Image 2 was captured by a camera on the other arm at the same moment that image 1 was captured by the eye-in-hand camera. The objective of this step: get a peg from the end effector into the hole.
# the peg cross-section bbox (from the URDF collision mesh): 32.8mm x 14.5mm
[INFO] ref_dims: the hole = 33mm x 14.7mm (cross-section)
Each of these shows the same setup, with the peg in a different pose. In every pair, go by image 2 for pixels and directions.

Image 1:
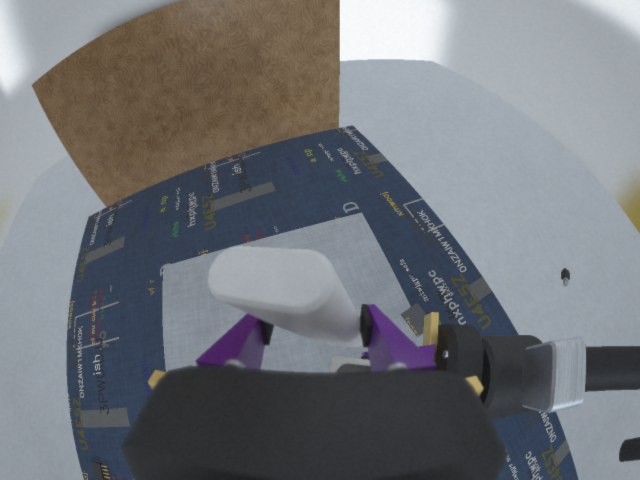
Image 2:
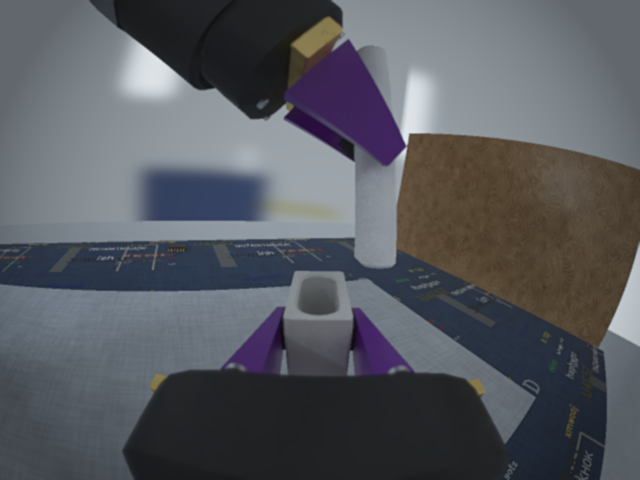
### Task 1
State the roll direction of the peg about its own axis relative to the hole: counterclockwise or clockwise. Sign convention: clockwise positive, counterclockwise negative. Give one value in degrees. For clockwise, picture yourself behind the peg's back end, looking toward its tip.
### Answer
0
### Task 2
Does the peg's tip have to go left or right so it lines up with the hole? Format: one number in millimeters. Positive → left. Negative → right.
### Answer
22

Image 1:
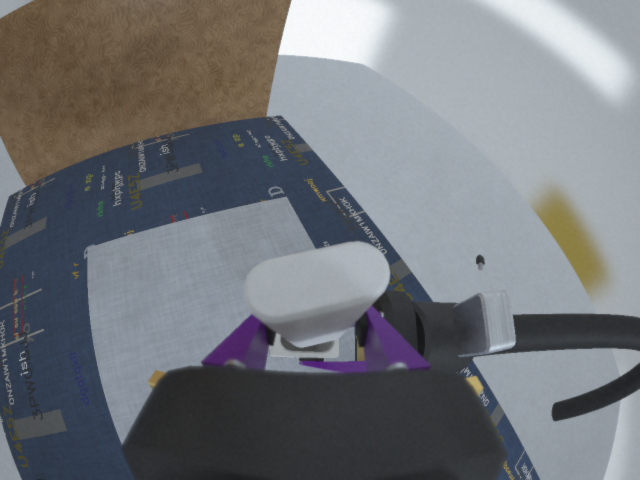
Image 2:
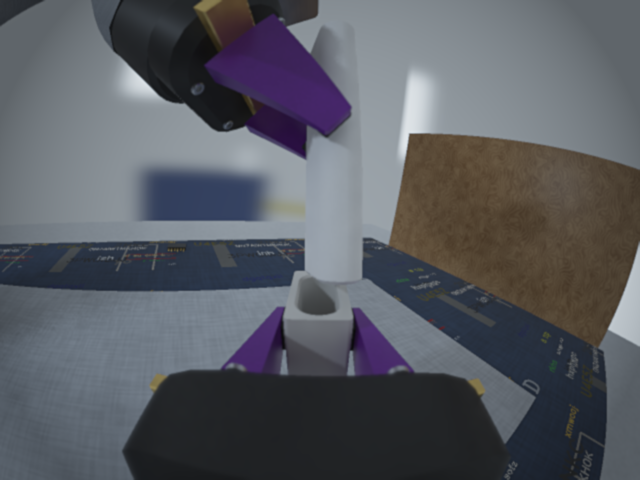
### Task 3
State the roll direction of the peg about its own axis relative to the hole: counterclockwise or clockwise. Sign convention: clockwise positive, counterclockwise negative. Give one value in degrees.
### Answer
-15
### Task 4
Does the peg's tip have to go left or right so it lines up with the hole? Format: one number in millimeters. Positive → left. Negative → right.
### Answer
4

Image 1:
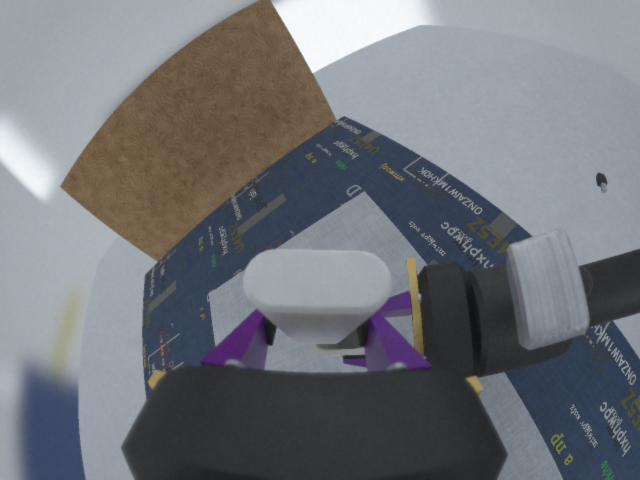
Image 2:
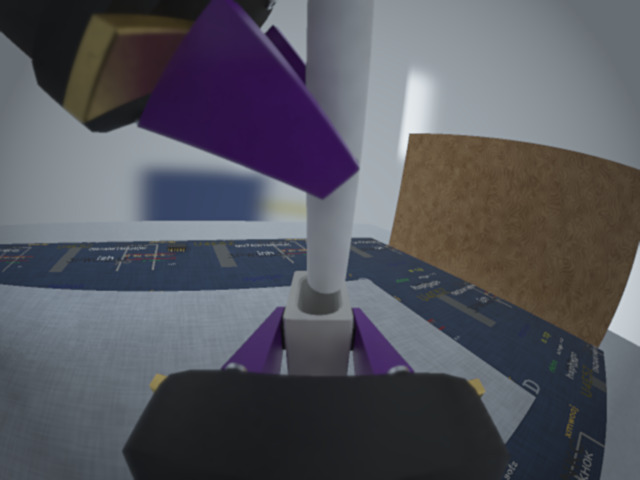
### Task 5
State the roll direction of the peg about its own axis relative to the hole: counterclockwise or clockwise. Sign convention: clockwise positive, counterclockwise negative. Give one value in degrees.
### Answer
0
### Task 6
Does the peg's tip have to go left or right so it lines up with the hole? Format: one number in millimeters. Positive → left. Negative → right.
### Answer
3

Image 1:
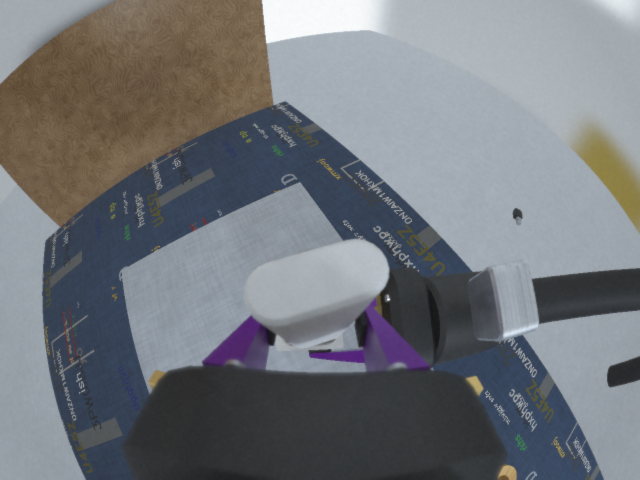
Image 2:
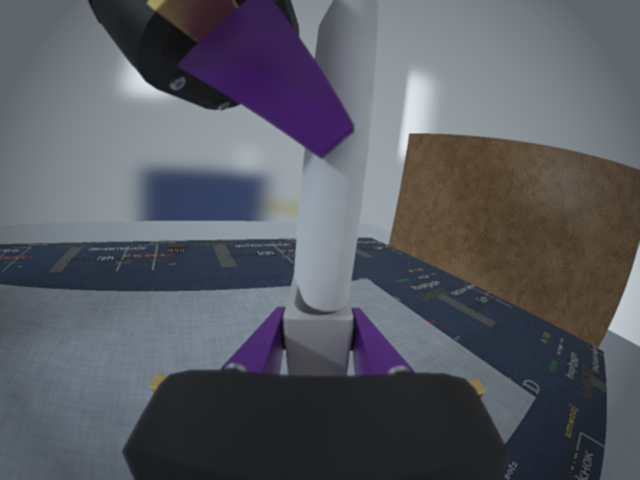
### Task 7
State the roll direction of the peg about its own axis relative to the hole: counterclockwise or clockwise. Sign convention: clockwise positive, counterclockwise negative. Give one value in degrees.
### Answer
-15
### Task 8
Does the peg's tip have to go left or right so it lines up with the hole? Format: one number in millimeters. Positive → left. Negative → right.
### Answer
0
